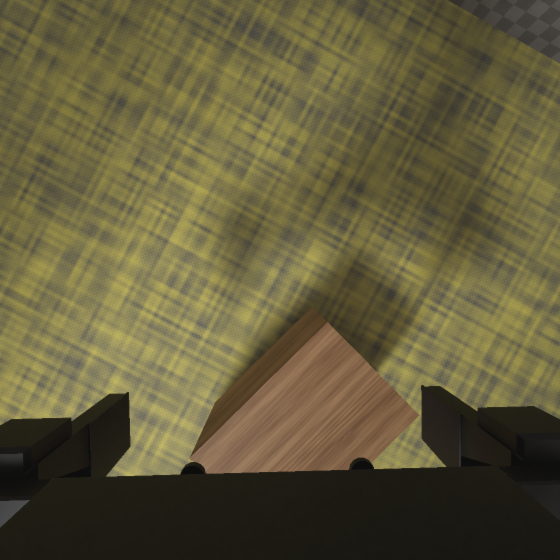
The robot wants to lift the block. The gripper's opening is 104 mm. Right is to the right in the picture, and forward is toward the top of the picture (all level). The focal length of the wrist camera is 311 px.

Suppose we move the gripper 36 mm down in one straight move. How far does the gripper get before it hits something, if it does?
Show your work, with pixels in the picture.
Path of the gripper's tip: [276, 415] to [276, 380]
Height above the table: 75 mm to 40 mm
After 19 mm, a finger hits the block at [400, 395].
Answer: About 19 mm
